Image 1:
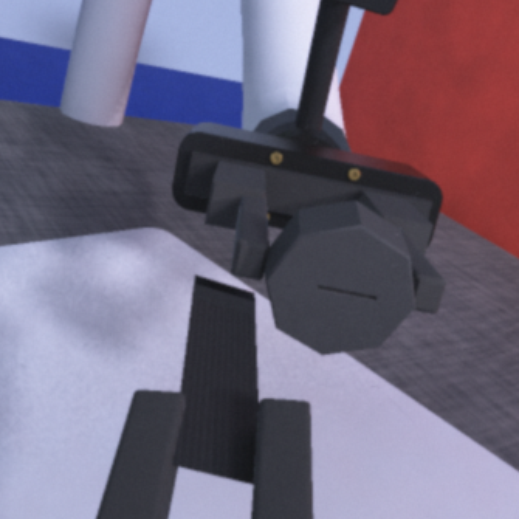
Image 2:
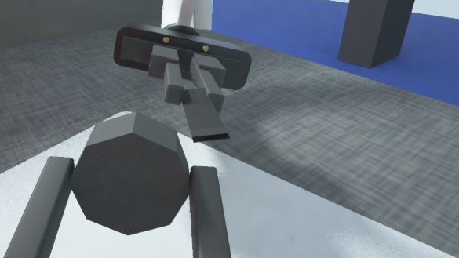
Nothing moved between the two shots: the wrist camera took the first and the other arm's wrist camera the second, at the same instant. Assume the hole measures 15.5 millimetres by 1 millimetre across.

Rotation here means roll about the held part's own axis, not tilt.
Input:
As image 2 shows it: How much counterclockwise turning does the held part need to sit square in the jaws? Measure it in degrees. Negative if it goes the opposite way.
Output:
-18
